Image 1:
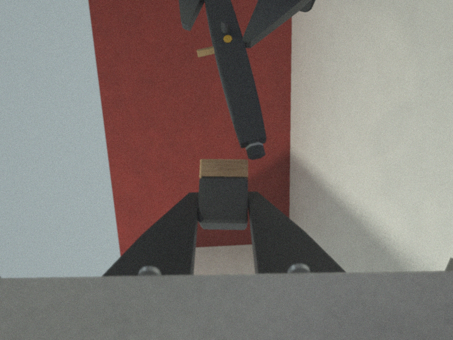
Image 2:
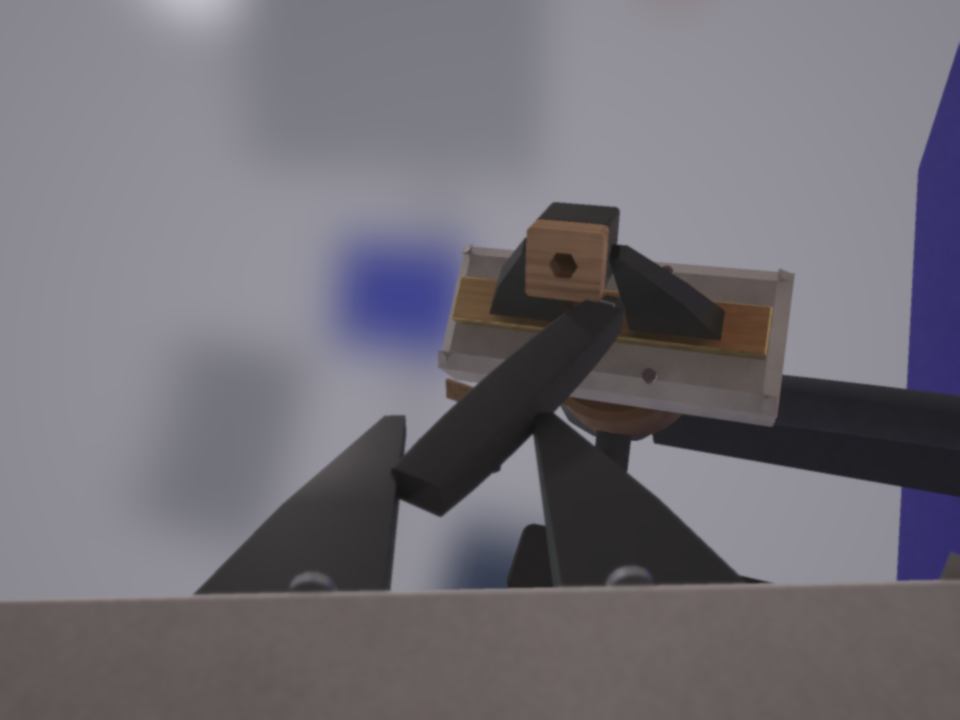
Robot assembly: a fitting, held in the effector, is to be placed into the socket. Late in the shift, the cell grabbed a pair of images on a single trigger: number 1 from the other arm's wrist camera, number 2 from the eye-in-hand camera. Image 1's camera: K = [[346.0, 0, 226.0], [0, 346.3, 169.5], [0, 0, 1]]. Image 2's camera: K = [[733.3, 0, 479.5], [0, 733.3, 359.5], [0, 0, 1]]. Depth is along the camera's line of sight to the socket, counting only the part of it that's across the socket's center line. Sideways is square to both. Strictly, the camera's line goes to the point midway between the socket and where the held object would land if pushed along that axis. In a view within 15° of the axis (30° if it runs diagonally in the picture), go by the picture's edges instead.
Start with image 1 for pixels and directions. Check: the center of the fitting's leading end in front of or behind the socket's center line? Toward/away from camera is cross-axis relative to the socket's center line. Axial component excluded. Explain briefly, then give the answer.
Image 1: tip at [257, 156], socket at [224, 166]
Image 2: tip at [612, 306], socket at [563, 265]
Let g be the gap along the axis, d the offset away from image 1's camera, and s the offset to the right in image 1
s ≈ 12.6 mm
In image 1 it looks 4.0 mm out along the axis: 0.95 g - 0.32 d + 0.02 s = 4.0
In image 2 it looks 1.5 mm out along the axis: 0.39 g - 0.8 d - 0.45 s = 1.5
Solving: g = 1.1 mm, d = -8.4 mm
Final answer: In front

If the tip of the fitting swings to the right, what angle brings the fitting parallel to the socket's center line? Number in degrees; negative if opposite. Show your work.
Tip at [257, 156]
50 mm back along its center line: [228, 45]
If it were straight, that would be at [256, 46]
The difference has a component of 27.9 px to the left
At about 2.38 px/mm, that's 27.9 / 2.38 = 11.7 mm
Its rear end leans asin(11.7 / 50) = 14° that way, so its tip points to the right
Final answer: -14

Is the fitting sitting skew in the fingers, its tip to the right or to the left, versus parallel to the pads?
Right

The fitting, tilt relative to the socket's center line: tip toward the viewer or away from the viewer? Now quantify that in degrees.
Away, 3°

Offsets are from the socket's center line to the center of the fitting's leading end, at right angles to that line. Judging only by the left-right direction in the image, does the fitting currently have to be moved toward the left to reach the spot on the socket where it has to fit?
Yes

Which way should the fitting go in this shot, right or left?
It should go left.
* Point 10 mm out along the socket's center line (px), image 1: [225, 143]
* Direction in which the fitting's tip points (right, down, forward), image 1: [0.22, 0.94, -0.27]
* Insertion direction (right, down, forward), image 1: [-0.02, 0.95, -0.32]
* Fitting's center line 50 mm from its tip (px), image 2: [504, 409]
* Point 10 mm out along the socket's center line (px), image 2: [553, 280]
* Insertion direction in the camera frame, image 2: [0.32, -0.44, 0.84]
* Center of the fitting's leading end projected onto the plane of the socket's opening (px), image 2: [613, 305]
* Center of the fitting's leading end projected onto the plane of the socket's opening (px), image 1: [257, 159]
